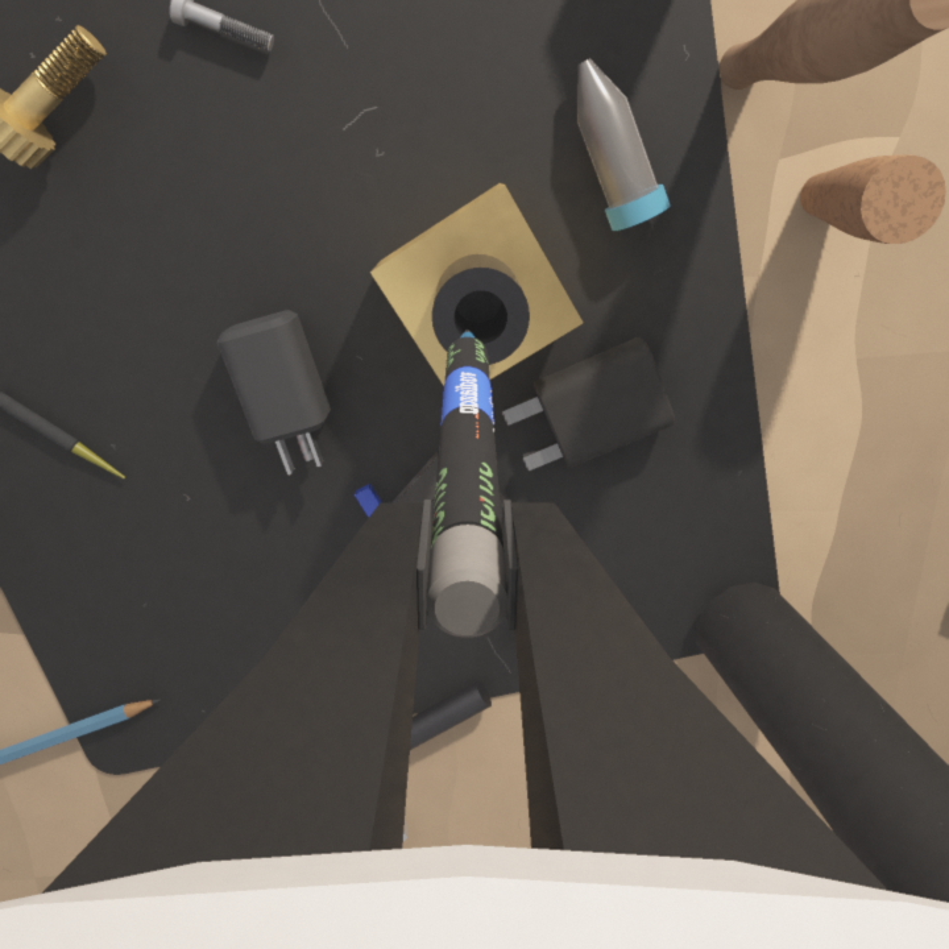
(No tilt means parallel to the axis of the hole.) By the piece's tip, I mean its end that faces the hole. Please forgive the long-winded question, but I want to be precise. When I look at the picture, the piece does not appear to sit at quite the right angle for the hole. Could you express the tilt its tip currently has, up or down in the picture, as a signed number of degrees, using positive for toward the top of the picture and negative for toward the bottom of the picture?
+4°
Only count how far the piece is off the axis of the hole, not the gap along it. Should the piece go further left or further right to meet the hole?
right
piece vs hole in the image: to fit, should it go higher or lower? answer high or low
low
